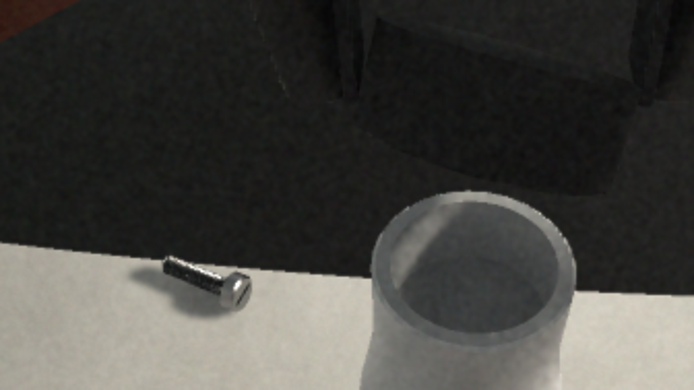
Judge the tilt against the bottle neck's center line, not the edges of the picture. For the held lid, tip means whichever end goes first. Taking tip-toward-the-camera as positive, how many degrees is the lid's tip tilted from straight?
33 degrees

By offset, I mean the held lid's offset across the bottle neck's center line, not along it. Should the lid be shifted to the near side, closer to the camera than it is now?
Yes

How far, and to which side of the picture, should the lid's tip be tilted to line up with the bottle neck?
9° to the right

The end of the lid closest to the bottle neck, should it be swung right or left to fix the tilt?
It should be swung right.

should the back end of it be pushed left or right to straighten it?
left
